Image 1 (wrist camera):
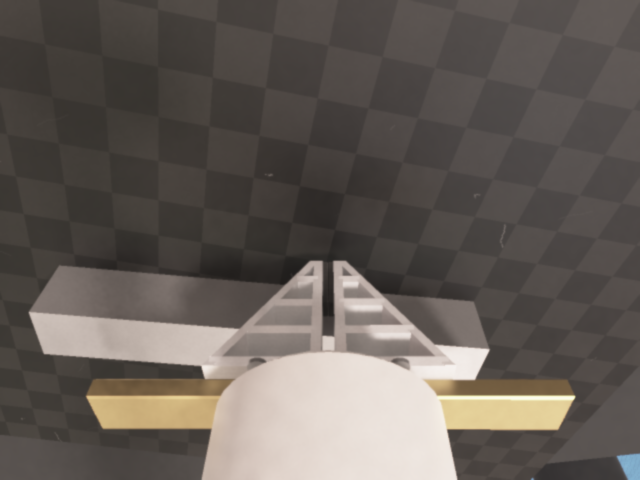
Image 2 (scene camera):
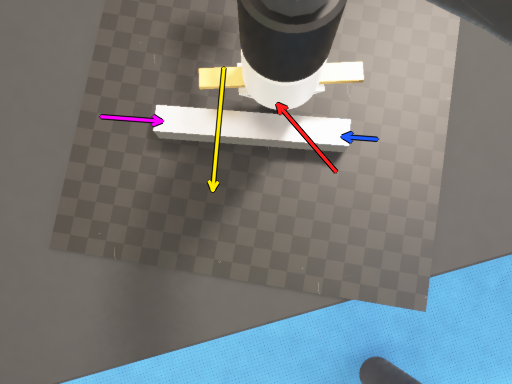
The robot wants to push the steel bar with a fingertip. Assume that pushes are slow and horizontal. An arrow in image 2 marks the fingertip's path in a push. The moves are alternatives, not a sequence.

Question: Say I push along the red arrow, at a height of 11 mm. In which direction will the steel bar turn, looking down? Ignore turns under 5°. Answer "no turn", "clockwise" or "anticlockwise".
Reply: anticlockwise

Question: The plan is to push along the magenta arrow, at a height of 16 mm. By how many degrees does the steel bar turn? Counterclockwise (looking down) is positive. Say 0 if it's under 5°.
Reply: 0
